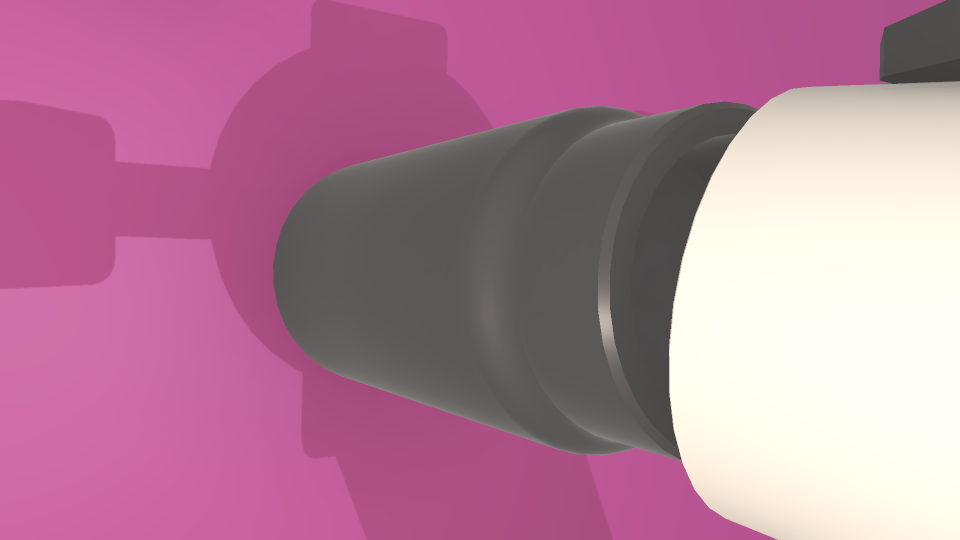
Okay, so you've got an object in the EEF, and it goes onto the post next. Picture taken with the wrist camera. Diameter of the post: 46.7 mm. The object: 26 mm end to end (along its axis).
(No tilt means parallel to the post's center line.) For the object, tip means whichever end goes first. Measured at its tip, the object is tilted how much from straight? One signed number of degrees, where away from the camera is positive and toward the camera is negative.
-11°

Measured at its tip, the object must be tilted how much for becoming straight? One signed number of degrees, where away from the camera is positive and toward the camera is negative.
+11°

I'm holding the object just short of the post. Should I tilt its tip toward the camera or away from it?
Away from the camera.

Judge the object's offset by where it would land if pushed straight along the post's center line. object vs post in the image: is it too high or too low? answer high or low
low

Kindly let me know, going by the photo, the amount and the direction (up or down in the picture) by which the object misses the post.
Down, 2.5 mm

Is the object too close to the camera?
No.

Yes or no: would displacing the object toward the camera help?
Yes

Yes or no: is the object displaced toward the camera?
No

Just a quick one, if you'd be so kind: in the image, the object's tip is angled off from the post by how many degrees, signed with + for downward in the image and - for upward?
-6°

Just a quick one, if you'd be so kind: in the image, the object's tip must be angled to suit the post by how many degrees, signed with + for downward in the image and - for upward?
+6°

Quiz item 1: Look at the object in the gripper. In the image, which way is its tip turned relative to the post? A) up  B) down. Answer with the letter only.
A
